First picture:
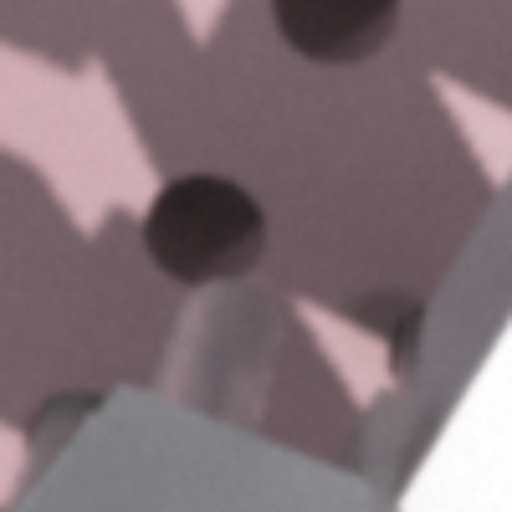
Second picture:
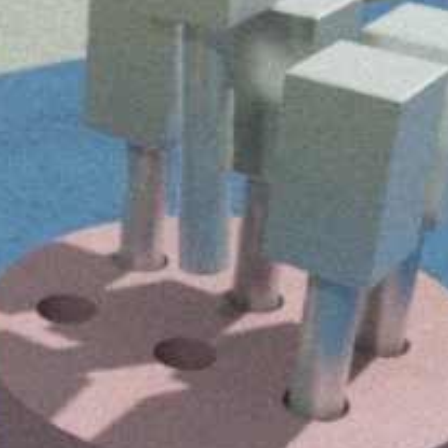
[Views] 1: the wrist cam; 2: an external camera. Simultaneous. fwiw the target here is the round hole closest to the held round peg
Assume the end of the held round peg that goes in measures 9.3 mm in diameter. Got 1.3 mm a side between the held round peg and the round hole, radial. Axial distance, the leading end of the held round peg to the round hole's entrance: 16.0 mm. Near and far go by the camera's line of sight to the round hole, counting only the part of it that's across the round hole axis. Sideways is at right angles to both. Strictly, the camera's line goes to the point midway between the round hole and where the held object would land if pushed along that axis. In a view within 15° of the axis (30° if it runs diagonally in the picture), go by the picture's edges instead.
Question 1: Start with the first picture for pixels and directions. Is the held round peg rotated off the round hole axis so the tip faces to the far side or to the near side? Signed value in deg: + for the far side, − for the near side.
5

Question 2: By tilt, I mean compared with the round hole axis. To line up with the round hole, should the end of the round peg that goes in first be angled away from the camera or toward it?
toward

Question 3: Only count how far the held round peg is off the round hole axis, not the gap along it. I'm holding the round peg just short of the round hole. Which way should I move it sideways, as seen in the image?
Left.

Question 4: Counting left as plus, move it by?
5.2 mm

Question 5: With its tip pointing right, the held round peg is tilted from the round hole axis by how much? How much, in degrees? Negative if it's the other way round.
0

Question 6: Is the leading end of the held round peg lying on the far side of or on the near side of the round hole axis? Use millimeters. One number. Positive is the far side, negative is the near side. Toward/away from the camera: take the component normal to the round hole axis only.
0.1

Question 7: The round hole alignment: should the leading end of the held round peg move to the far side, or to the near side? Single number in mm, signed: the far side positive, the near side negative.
-0.1
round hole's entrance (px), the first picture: (205, 231)
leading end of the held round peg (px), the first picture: (229, 327)
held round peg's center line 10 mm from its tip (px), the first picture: (215, 372)
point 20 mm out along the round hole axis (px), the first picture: (166, 327)
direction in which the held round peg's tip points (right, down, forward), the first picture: [-0.03, -0.22, 0.98]
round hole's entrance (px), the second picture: (185, 353)
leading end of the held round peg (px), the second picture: (204, 264)
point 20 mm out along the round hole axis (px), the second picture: (194, 256)
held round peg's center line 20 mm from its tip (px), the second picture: (205, 158)
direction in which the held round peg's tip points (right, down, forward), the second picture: [0.03, 0.87, 0.50]
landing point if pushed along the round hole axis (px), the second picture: (196, 341)
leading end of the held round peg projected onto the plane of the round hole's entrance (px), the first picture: (256, 251)

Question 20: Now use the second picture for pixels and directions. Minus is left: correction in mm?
-1.8 mm

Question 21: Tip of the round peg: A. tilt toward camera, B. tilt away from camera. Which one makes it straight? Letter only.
B

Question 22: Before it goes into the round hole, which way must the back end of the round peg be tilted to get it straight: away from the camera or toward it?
The back end must be tilted 2° toward the camera.
